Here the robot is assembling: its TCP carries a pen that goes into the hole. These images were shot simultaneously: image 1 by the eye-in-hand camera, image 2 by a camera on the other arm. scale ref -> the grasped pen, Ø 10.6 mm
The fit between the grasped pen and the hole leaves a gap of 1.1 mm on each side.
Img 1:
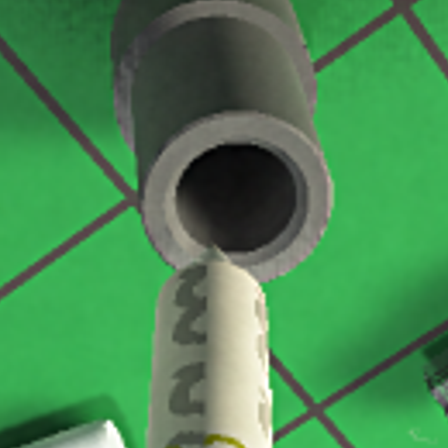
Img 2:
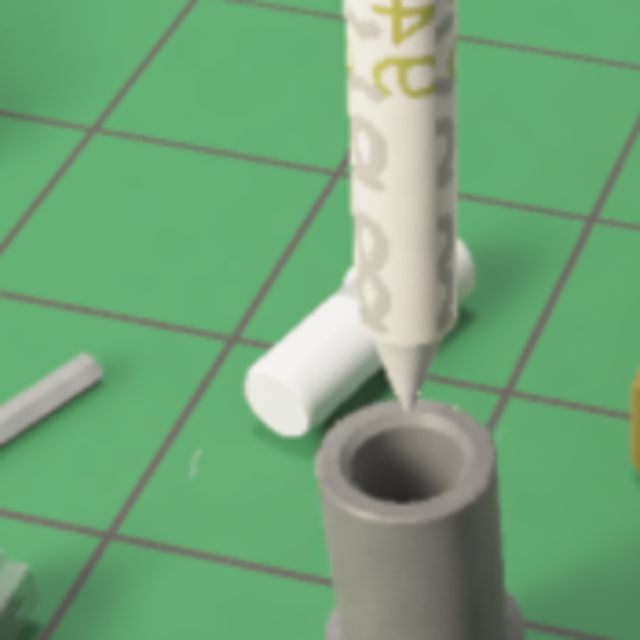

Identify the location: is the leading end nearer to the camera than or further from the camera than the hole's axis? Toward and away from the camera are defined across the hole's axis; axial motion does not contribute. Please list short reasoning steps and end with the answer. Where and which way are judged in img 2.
Img 2: leading end at (408, 408), hole at (406, 456)
Img 1: leading end at (212, 248), hole at (236, 203)
Let g be the gap along the axis, d the offset away from img 2's camera, and s the offset to the right in img 2
s ≈ 0.8 mm
In img 2 it looks 5.4 mm out along the axis: 0.73 g + 0.68 d = 5.4
In img 1 it looks -3.4 mm across the axis (right is positive): -0.64 d - 0.76 s = -3.4
Solving: g = 3.3 mm, d = 4.4 mm
Final answer: further
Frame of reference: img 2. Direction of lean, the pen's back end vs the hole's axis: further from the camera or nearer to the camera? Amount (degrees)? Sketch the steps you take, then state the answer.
Leading end at (408, 408)
30 mm back along its center line: (404, 178)
If it were straight, that would be at (385, 187)
The difference has a component of 7.9 px further from the camera
At about 5.88 px/mm, that's 7.9 / 5.88 = 1.3 mm
Its back end leans asin(1.3 / 30) = 2° that way, so its leading end points nearer to the camera
Final answer: 2° further
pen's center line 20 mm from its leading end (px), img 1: (210, 347)
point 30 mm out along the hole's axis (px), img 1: (266, 349)
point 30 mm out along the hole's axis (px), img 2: (383, 240)
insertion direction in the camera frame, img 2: [-0.01, 0.67, 0.74]
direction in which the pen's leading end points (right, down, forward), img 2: [-0.07, 0.71, 0.70]
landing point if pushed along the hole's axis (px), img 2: (411, 430)
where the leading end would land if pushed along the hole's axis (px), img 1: (209, 233)
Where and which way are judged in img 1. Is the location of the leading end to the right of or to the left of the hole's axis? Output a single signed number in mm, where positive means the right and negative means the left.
-3.3
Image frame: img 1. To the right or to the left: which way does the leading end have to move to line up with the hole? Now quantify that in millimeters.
3.3 mm right
